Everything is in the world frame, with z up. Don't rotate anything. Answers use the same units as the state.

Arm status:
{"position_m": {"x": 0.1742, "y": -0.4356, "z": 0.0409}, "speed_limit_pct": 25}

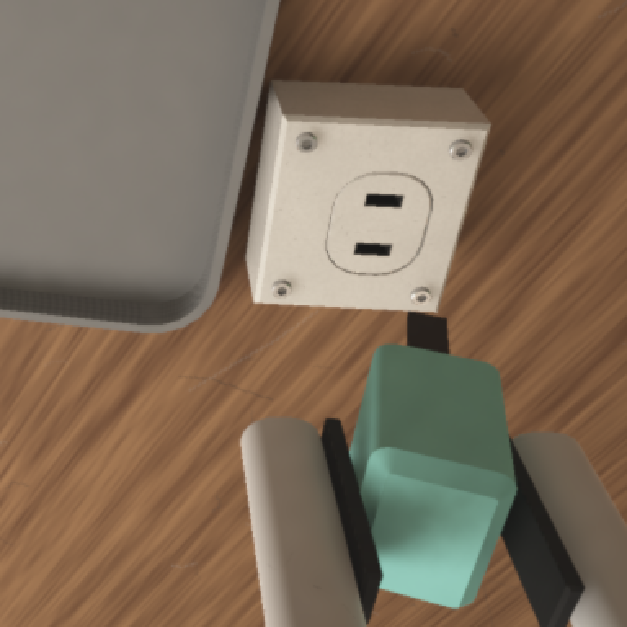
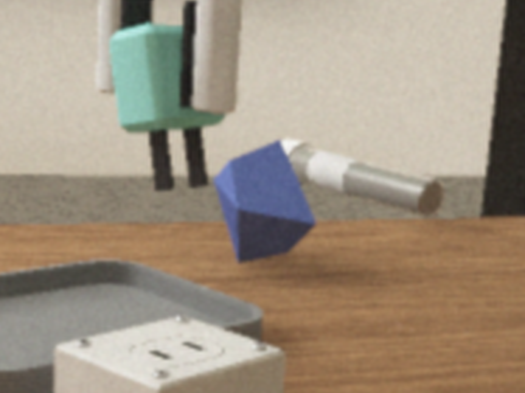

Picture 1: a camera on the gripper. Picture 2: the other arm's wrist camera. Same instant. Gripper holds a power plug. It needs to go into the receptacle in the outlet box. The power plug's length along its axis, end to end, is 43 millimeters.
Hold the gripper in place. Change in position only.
{"x": 0.0000, "y": 0.0000, "z": 0.0000}
